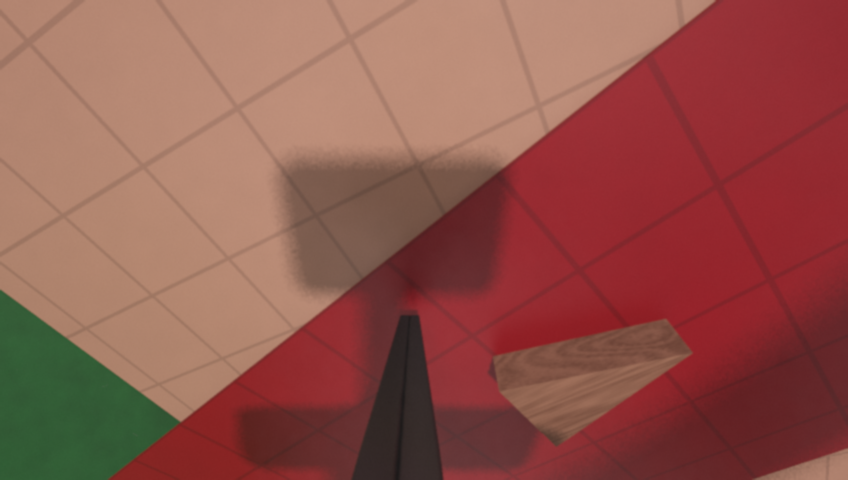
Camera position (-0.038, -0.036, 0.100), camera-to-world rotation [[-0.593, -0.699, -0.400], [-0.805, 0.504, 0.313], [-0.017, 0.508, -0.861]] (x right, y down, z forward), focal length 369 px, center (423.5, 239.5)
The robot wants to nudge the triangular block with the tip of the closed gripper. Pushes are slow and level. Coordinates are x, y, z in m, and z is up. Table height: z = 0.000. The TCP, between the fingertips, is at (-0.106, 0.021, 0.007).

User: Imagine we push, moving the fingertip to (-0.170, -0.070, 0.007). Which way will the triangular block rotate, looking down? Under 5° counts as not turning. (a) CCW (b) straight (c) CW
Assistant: b
